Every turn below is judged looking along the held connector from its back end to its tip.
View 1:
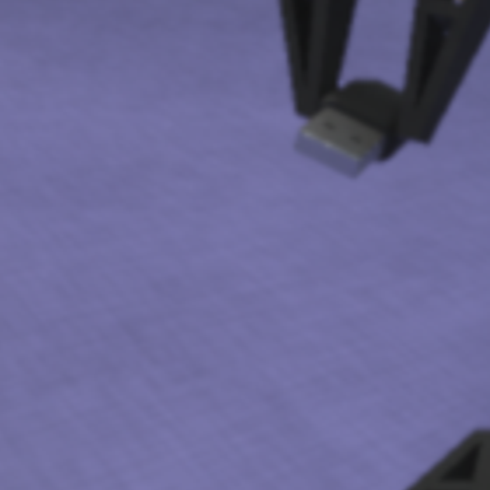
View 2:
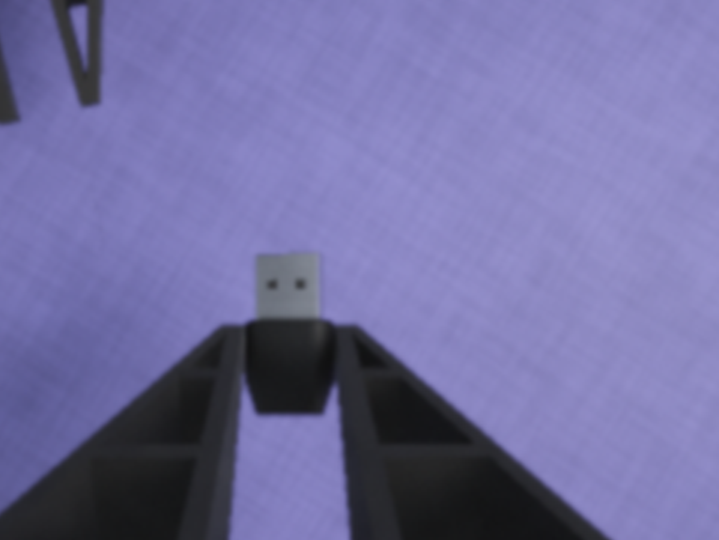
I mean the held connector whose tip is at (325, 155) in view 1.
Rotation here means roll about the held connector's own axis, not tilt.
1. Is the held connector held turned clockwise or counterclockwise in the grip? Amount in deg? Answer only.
16° counterclockwise
